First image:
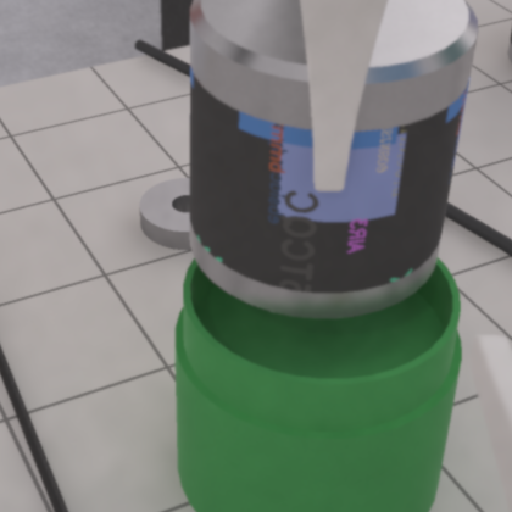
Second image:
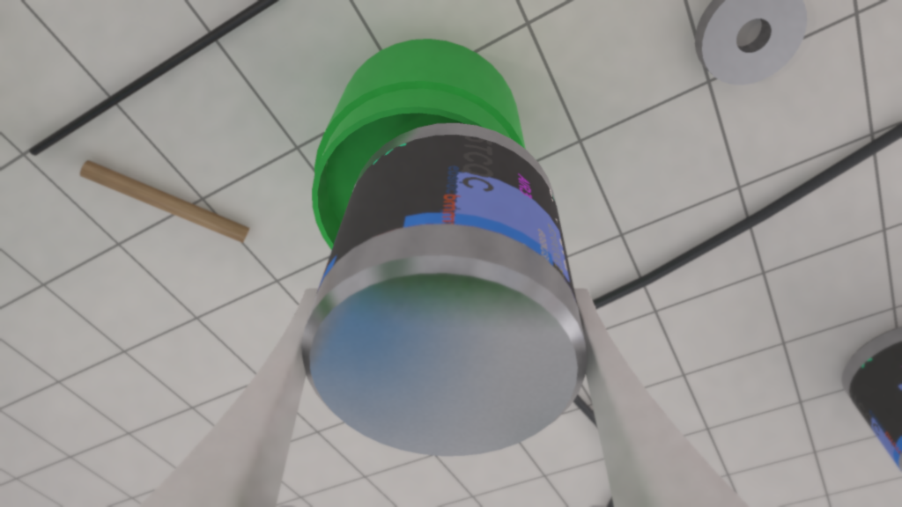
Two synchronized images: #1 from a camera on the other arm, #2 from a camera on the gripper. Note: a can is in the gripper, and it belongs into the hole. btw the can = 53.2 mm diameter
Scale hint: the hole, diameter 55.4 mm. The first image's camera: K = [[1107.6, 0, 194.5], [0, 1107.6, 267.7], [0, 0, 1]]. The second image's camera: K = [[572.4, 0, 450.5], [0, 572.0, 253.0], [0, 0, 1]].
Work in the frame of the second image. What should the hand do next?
Move the can 9.1 mm to the left and 2.4 mm further from the camera. Then guide it straight in.
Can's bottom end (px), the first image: (312, 244)
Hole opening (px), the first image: (320, 289)
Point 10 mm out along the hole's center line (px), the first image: (323, 251)
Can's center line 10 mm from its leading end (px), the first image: (315, 206)
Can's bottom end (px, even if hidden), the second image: (453, 214)
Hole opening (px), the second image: (419, 210)
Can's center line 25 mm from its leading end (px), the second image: (449, 273)
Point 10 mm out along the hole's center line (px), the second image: (417, 230)
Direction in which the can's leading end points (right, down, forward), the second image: [0.04, -0.59, 0.80]
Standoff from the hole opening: 5.1 mm
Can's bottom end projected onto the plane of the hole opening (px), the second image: (453, 204)
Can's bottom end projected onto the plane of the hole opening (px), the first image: (310, 263)
